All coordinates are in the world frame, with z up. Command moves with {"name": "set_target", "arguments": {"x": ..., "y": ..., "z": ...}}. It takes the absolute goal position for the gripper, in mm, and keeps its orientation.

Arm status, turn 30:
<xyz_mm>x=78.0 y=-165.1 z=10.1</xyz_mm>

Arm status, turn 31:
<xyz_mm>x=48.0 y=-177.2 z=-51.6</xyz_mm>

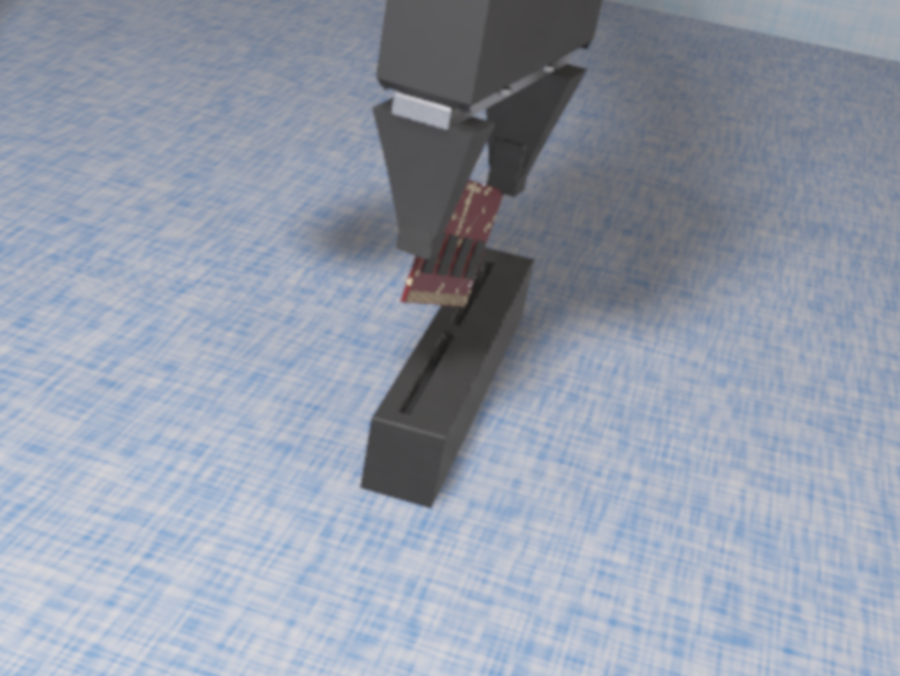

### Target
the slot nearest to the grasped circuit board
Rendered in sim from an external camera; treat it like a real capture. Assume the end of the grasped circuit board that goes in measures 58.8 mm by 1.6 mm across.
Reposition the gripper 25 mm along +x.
{"name": "set_target", "arguments": {"x": 73.0, "y": -177.2, "z": -51.6}}
